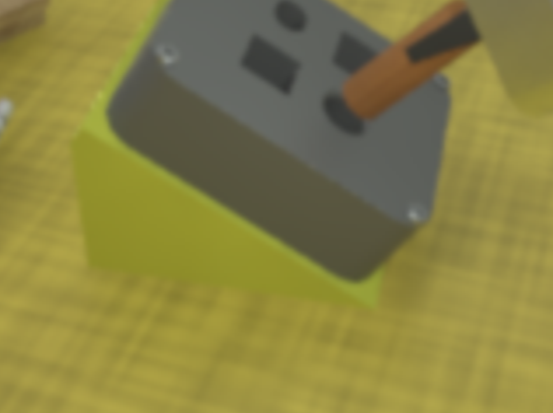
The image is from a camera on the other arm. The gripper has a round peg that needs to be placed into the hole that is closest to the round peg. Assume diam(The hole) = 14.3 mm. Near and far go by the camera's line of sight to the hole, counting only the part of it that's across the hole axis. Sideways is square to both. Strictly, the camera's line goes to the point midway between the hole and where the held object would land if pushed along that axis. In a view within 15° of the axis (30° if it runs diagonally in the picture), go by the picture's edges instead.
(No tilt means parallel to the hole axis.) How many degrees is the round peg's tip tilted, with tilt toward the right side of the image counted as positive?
-9°
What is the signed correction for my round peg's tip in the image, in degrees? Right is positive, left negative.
9°
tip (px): (361, 99)
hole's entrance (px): (346, 112)
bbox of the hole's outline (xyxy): [325, 93, 367, 132]
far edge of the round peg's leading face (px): (370, 88)
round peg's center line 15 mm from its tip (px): (396, 73)
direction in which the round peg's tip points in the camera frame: [-0.62, 0.54, 0.57]
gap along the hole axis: 8 mm
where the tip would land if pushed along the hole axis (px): (346, 115)
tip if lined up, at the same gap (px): (360, 96)
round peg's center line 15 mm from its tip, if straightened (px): (390, 65)
